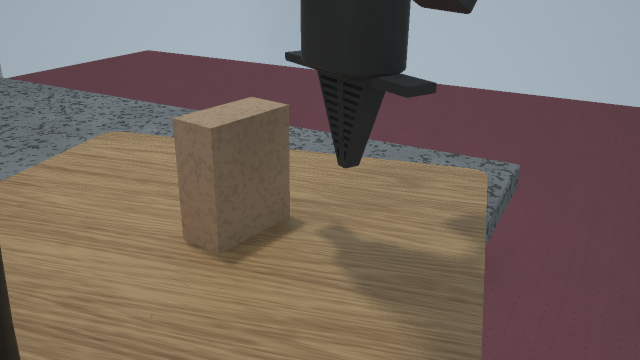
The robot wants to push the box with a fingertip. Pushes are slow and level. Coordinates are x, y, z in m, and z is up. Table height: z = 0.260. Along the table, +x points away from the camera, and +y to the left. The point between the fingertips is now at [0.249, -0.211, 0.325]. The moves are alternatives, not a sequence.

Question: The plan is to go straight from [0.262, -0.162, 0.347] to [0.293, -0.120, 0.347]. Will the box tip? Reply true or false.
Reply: true

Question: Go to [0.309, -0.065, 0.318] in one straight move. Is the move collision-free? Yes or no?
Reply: No

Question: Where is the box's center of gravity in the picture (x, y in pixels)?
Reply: [236, 171]

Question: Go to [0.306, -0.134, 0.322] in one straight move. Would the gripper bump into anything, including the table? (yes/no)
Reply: yes
